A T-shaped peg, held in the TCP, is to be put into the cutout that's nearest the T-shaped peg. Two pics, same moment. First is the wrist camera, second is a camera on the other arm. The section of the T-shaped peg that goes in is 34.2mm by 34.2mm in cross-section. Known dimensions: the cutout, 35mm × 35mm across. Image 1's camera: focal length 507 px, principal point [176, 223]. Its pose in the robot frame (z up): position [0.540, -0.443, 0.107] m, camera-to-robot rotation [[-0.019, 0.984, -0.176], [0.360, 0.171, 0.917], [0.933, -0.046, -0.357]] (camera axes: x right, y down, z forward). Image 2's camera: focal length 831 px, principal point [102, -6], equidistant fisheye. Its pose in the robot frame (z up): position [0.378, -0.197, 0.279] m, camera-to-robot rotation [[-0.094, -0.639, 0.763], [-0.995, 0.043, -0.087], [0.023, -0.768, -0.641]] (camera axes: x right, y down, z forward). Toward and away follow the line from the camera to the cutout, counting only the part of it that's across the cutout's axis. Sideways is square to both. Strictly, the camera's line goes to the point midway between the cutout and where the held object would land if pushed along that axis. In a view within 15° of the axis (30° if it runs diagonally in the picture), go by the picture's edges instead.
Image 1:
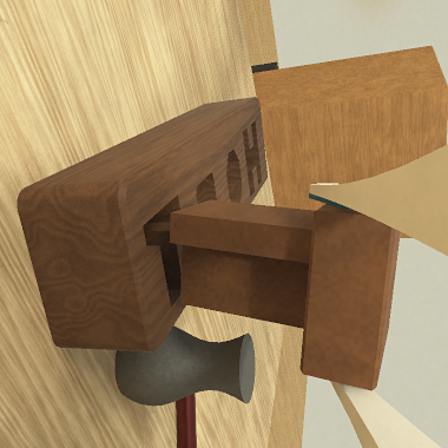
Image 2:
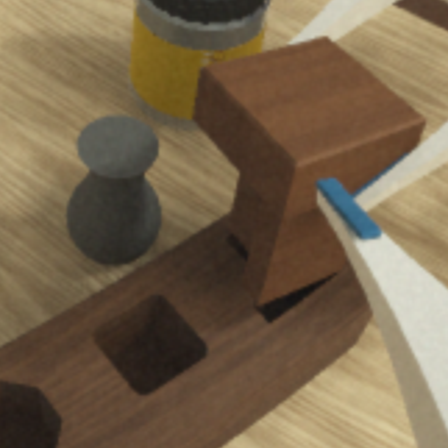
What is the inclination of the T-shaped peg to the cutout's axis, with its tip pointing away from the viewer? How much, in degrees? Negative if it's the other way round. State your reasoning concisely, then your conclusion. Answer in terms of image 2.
Tip at [272, 253]
50 mm back along its center line: [302, 138]
If it were straight, that would be at [302, 159]
The difference has a component of 22.2 px away from the viewer
At about 2.55 px/mm, that's 22.2 / 2.55 = 8.7 mm
Its tail end leans asin(8.7 / 50) = 10° that way, so its tip points toward the viewer
Answer: -10
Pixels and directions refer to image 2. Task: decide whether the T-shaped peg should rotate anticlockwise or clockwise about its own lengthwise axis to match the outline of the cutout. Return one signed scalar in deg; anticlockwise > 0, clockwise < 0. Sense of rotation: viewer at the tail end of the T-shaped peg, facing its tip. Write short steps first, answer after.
Across its tip, its midline runs from [245, 220] to [301, 287]
Matched to the cutout, that would run from [238, 223] to [308, 284]
So it's rolled about 10° clockwise
Answer: 10
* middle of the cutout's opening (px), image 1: [170, 254]
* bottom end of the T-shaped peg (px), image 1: [190, 252]
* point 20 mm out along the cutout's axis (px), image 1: [223, 253]
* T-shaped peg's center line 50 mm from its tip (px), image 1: [333, 274]
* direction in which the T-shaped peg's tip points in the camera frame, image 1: [-0.90, -0.12, 0.43]
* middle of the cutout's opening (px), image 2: [273, 261]
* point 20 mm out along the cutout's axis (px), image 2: [284, 228]
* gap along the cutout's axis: 7.1 mm
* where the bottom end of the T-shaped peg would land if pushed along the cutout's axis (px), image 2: [268, 264]
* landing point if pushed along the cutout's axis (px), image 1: [172, 253]
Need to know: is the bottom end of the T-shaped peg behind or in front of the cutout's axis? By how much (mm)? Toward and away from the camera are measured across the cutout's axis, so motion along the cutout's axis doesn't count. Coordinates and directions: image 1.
behind, 2.1 mm
